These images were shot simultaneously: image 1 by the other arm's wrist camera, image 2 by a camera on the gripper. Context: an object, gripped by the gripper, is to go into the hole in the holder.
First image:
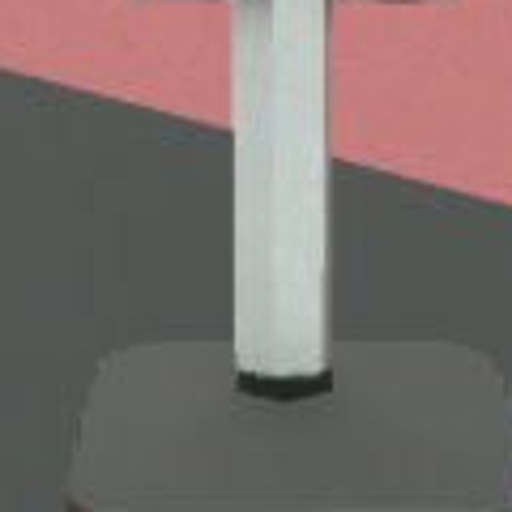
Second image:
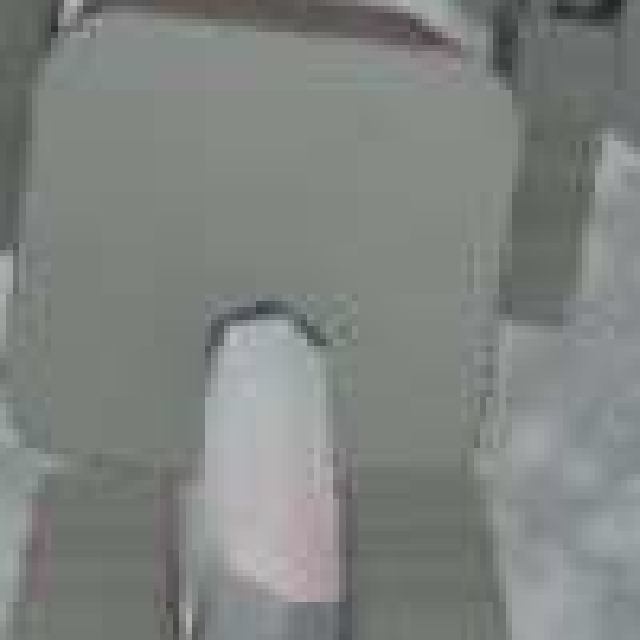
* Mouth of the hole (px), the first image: (285, 380)
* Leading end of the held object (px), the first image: (283, 371)
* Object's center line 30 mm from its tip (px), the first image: (282, 15)
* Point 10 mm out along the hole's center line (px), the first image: (284, 271)
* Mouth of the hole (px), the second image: (263, 361)
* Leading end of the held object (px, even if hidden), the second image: (265, 364)
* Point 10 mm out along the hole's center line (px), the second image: (267, 392)
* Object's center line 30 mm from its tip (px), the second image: (266, 561)
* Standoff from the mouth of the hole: 1 mm
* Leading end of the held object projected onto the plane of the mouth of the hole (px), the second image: (265, 362)
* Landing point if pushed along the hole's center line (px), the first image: (283, 380)

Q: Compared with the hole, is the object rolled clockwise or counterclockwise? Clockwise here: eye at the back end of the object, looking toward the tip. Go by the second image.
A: Clockwise

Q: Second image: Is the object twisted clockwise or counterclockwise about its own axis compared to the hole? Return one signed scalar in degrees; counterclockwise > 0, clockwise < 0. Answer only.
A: -10

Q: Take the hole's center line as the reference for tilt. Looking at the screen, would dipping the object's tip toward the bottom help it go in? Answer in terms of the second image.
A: Yes

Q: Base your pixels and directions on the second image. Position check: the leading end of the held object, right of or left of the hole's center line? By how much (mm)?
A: 0 mm

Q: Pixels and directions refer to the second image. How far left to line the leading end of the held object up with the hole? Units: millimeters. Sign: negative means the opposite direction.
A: 0

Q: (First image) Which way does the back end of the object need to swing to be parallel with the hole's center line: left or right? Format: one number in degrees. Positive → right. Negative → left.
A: 0
